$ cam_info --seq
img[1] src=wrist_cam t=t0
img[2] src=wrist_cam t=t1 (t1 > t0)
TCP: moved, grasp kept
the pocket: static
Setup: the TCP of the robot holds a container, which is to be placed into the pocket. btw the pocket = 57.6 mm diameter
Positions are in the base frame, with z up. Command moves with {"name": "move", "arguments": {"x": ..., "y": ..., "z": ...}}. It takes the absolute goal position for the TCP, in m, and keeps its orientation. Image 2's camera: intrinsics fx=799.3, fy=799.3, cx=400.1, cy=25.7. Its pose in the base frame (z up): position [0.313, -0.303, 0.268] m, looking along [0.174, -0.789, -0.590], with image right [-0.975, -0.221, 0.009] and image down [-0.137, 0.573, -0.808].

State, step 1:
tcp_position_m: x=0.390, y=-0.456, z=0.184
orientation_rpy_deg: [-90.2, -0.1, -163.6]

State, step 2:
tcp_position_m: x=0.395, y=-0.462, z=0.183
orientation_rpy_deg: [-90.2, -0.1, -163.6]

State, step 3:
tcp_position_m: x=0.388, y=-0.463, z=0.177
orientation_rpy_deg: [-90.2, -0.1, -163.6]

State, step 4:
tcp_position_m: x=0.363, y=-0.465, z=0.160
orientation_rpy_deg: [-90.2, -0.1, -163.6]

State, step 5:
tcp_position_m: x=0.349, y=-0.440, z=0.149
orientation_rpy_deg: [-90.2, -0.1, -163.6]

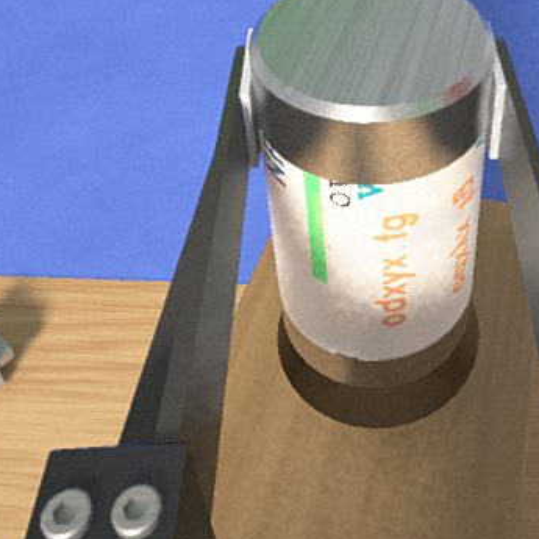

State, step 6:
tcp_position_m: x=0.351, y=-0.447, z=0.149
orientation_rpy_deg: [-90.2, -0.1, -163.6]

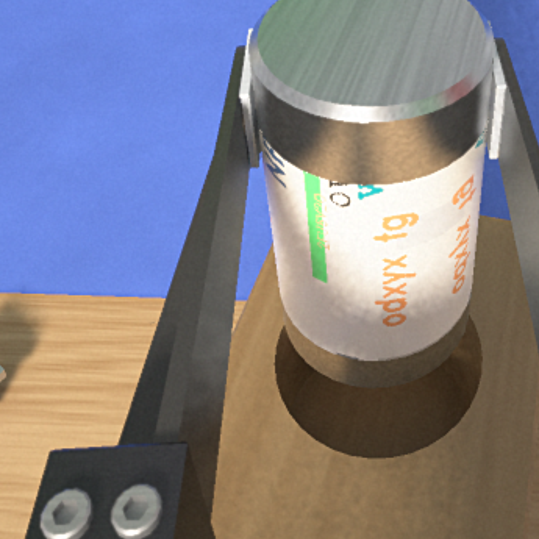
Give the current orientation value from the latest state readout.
[-90.2, -0.1, -163.6]
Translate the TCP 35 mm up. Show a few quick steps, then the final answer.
Now at x=0.351, y=-0.447, z=0.149
Move by x=0.000, y=0.000, z=0.035
x: 0.351 + 0.000 = 0.351
y: -0.447 + 0.000 = -0.447
z: 0.149 + 0.035 = 0.184
Answer: {"name": "move", "arguments": {"x": 0.351, "y": -0.447, "z": 0.184}}
